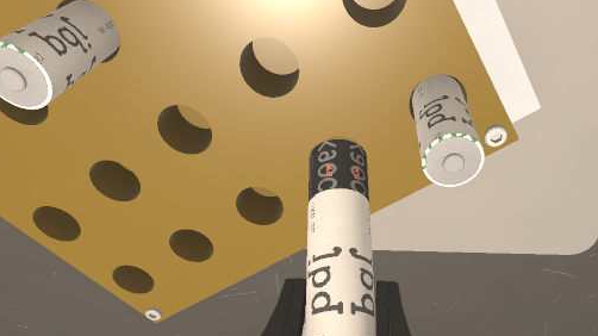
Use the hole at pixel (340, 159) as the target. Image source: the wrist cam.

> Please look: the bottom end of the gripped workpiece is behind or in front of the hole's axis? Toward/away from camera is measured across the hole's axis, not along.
In front

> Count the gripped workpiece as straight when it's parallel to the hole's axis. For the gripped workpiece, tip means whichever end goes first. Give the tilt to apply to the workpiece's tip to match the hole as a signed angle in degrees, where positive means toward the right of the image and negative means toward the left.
+6°

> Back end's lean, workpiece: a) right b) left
a

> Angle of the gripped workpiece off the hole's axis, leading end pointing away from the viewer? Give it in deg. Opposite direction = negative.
-20

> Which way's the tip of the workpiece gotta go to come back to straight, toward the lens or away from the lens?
Away

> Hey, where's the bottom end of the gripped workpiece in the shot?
(338, 157)

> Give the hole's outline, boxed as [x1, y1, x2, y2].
[314, 136, 366, 181]

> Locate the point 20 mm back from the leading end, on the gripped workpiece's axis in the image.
(339, 226)

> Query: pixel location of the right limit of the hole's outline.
(366, 162)

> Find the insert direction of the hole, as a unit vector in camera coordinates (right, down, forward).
[0.04, -0.66, 0.75]

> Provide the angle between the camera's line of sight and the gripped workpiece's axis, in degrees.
50

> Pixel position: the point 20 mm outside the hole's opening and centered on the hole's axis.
(336, 196)

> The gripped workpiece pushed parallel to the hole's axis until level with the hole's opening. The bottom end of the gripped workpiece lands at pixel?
(343, 111)

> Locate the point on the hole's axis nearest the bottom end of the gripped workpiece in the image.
(335, 209)
